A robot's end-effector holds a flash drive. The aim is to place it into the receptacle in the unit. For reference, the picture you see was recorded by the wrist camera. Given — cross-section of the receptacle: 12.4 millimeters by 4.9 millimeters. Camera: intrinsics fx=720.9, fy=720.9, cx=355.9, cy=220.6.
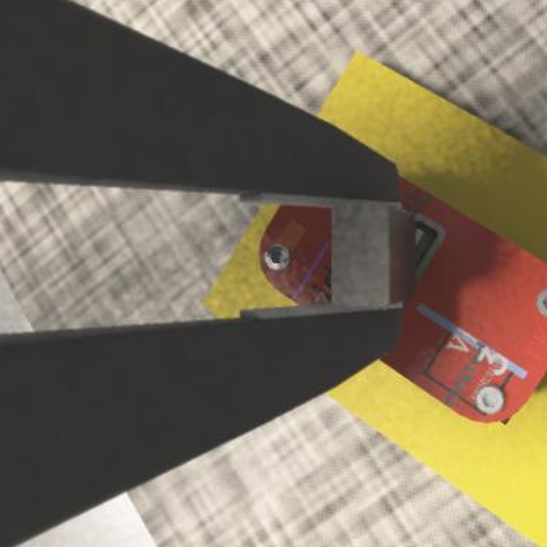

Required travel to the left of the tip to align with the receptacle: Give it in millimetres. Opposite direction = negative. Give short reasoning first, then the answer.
Tip at [404, 254], receptacle at [410, 254]
Gap along the axis ≈ 0.5 mm
Pushed straight in, it lands at [404, 255]
Its miss has a component of 6.2 px to the left
Scale that way ≈ 5.35 px/mm
Offset = 6.2 / 5.35 = 1.2 mm
Answer: -1.2
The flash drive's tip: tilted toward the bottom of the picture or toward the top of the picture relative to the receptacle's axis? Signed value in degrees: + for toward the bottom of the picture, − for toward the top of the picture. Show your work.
Tip at [404, 254]
30 mm back along its center line: [367, 255]
If it were straight, that would be at [369, 243]
The difference has a component of 12.0 px toward the bottom of the picture
At about 6.93 px/mm, that's 12.0 / 6.93 = 1.7 mm
Its tail end leans asin(1.7 / 30) = 3° that way, so its tip points toward the top of the picture
Answer: -3
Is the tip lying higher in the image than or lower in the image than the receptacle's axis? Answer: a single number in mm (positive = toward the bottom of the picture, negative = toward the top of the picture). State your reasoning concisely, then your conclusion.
Tip at [404, 254], receptacle at [410, 254]
Gap along the axis ≈ 0.5 mm
Pushed straight in, it lands at [404, 255]
Its miss has a component of 0.5 px toward the bottom of the picture
Scale that way ≈ 5.4 px/mm
Offset = 0.5 / 5.4 = 0.1 mm
Answer: +0.1
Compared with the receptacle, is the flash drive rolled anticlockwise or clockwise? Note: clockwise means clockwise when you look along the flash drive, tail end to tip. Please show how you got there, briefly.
Across its tip, its midline runs from [403, 222] to [404, 287]
Matched to the receptacle, that would run from [421, 227] to [387, 282]
So it's rolled about 32° anticlockwise
Answer: Anticlockwise
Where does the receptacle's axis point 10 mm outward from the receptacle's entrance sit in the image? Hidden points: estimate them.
[401, 251]
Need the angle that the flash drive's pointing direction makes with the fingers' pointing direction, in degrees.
31
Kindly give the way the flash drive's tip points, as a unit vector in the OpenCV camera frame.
[0.24, 0.04, 0.97]
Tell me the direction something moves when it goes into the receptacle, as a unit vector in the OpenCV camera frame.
[0.23, 0.10, 0.97]
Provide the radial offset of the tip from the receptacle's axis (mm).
1.2
